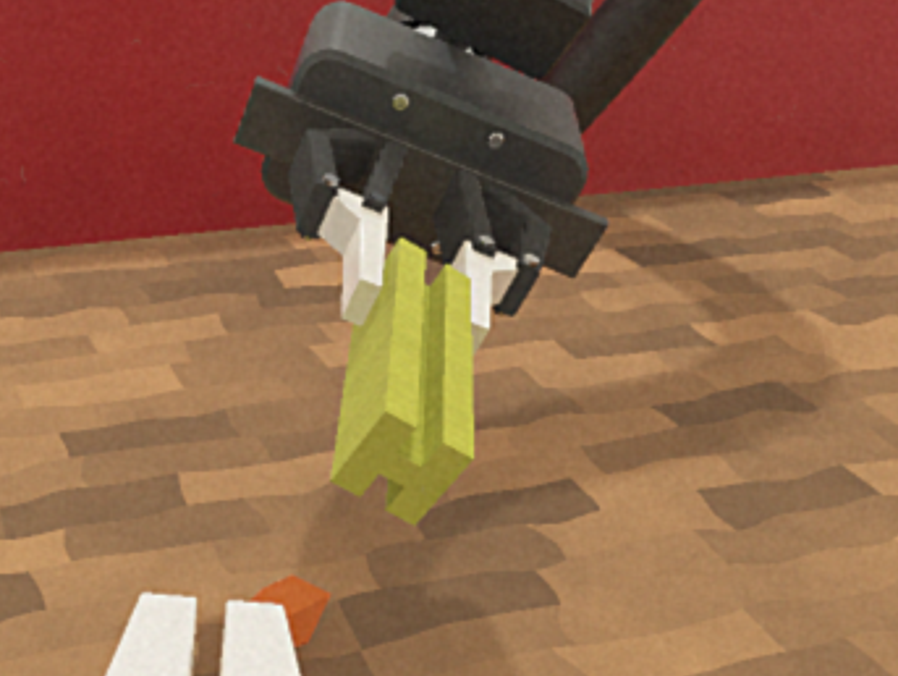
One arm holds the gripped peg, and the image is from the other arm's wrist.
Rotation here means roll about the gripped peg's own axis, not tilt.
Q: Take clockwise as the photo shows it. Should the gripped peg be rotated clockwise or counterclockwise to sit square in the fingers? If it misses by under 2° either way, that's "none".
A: counterclockwise
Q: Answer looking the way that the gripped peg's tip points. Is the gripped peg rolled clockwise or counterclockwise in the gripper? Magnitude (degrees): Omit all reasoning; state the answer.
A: counterclockwise, 8°
